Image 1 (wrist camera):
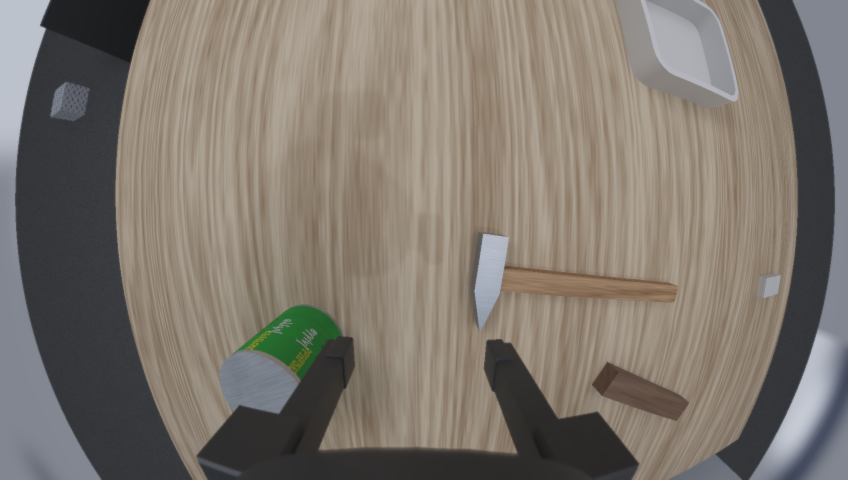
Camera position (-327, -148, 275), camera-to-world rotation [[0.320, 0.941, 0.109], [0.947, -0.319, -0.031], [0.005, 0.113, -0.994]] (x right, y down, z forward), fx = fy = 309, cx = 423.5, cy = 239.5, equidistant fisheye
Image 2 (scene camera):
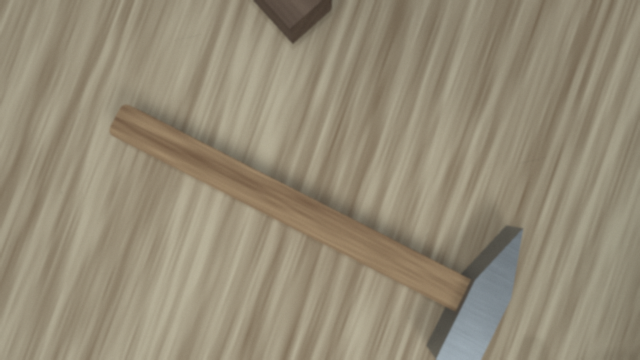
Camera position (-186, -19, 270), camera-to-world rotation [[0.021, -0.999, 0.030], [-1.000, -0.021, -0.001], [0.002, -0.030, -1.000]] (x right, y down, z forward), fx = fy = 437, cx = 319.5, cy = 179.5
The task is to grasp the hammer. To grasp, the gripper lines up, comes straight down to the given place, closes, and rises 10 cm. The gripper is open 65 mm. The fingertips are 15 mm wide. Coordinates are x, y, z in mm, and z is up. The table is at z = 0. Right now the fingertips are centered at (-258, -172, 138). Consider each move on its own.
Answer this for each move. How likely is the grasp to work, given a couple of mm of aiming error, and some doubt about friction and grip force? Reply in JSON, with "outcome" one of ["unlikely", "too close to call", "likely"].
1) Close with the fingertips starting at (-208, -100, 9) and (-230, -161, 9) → {"outcome": "likely"}
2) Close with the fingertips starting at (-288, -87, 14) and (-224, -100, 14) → {"outcome": "too close to call"}
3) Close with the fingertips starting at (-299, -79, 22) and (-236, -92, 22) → {"outcome": "unlikely"}
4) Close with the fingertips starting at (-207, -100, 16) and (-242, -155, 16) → {"outcome": "likely"}
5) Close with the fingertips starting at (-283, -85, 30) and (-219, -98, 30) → {"outcome": "unlikely"}
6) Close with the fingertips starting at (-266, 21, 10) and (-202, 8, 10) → {"outcome": "unlikely"}
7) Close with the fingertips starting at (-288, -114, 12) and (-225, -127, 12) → {"outcome": "unlikely"}
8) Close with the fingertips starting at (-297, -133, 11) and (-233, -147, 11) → {"outcome": "unlikely"}
